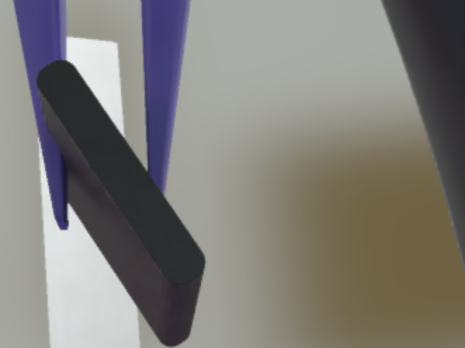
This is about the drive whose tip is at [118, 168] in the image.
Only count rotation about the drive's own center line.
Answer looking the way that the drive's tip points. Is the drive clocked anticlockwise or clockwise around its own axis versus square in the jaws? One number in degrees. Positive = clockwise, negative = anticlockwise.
31
